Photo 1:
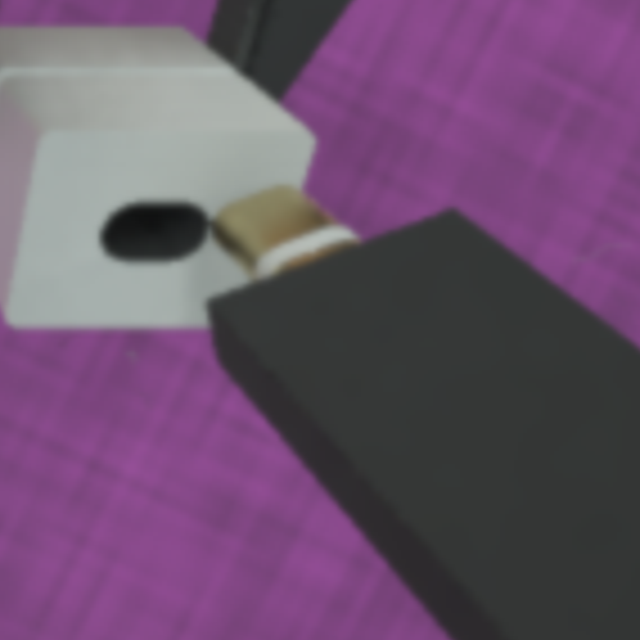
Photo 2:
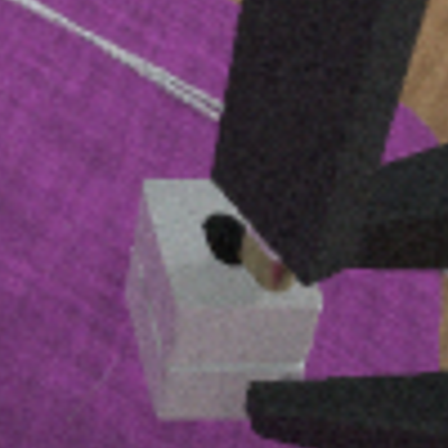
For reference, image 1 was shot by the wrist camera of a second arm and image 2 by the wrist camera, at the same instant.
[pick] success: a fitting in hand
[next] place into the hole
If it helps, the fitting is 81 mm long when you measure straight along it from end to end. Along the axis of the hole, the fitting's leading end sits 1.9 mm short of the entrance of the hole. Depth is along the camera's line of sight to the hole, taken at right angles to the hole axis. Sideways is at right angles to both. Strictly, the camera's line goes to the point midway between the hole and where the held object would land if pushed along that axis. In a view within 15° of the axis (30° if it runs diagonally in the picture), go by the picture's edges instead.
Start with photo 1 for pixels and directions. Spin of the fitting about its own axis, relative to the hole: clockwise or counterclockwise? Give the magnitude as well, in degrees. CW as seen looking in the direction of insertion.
Counterclockwise, 23°

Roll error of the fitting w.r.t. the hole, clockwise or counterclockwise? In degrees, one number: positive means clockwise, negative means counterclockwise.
-23

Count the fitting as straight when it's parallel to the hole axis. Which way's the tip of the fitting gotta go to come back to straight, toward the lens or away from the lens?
Away

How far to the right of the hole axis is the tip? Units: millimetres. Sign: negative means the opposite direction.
7

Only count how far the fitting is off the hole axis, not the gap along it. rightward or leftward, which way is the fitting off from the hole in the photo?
rightward

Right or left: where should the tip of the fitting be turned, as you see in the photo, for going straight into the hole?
right
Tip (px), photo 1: [255, 214]
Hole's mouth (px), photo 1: [154, 232]
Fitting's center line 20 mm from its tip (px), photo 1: [429, 379]
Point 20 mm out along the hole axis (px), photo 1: [279, 383]
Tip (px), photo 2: [265, 269]
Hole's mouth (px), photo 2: [228, 239]
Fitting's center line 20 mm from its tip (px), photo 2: [290, 165]
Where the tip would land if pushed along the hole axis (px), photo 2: [263, 279]
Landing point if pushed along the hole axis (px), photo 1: [244, 203]
